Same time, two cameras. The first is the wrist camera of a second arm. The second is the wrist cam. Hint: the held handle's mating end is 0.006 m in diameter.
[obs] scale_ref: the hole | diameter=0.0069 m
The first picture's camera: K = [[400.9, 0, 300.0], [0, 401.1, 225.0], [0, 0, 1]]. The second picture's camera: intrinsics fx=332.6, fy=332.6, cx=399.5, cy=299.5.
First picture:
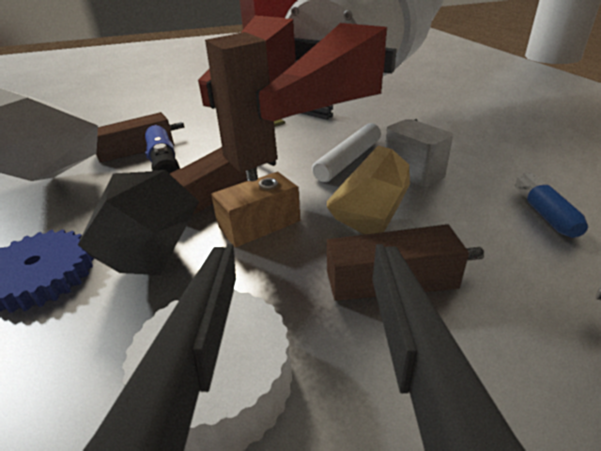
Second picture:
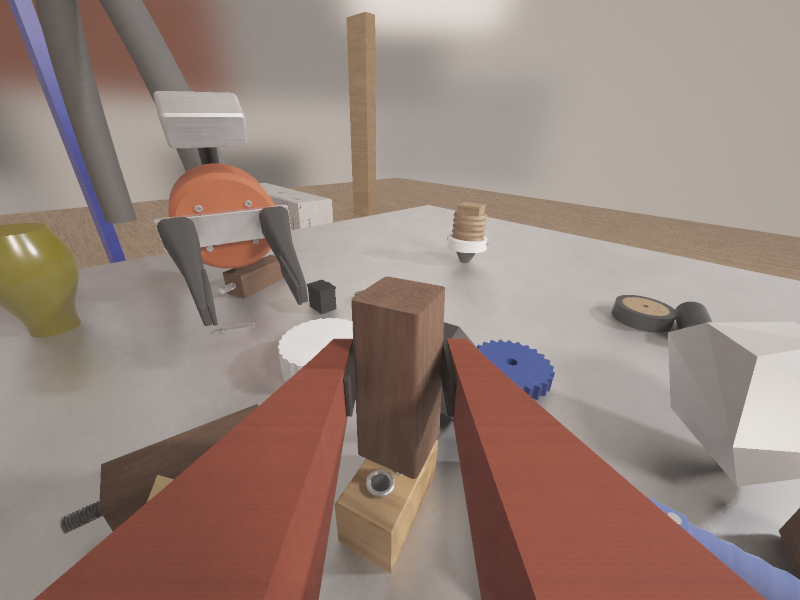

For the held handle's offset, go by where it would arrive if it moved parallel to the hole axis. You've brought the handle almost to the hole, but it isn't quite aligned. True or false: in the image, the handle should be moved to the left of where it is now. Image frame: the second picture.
True

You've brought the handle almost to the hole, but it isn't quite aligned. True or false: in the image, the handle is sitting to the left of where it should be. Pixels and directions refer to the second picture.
False

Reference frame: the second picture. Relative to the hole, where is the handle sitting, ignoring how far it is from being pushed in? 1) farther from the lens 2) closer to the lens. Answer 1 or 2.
1

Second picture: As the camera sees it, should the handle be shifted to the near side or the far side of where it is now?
the near side

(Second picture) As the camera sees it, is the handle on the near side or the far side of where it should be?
the far side

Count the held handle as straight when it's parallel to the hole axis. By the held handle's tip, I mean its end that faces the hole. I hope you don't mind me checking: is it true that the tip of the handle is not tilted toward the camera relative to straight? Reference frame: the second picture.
No

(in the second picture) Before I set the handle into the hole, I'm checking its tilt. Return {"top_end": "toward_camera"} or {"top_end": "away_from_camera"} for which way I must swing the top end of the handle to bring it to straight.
{"top_end": "toward_camera"}
